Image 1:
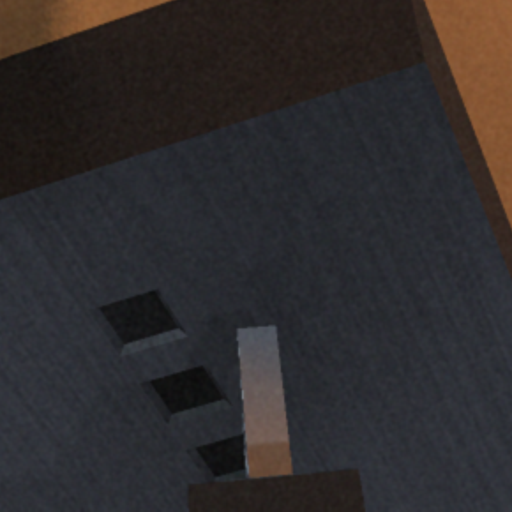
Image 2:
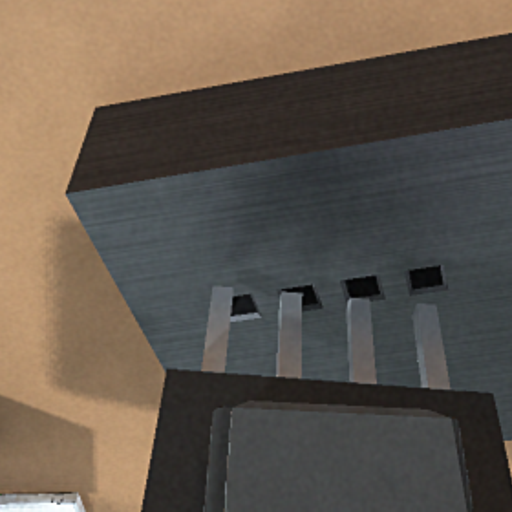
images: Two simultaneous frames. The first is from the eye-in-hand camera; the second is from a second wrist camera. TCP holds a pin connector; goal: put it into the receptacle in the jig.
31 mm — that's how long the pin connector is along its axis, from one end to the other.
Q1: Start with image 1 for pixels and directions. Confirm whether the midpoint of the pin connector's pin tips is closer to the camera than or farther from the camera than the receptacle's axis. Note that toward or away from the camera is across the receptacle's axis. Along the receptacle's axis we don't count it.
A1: Closer

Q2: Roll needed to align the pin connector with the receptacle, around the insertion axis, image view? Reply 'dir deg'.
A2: ccw 20

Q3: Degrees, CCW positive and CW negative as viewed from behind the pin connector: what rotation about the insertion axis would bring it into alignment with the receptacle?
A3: 20°

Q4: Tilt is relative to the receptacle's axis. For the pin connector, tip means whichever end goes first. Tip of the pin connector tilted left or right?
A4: Left

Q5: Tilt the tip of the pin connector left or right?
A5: Right
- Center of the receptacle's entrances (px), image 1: x=209, y=428
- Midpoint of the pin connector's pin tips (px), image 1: x=262, y=461
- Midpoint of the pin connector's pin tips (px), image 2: x=324, y=302
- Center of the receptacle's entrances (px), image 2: x=331, y=294
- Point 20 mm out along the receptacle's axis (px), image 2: x=337, y=454
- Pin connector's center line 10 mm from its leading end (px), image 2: x=325, y=377
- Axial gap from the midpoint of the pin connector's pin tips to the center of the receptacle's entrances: 4.0 mm
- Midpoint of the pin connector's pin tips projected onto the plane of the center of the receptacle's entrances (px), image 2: x=323, y=274
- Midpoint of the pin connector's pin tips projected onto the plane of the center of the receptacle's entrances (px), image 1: x=260, y=412

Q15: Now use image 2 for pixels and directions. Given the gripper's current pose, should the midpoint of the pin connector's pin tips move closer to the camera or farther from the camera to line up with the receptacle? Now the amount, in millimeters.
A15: Farther, 3.9 mm

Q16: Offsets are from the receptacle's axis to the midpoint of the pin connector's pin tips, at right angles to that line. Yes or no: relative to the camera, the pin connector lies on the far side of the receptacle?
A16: No

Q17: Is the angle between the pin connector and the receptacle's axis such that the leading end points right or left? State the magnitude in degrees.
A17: 0 degrees
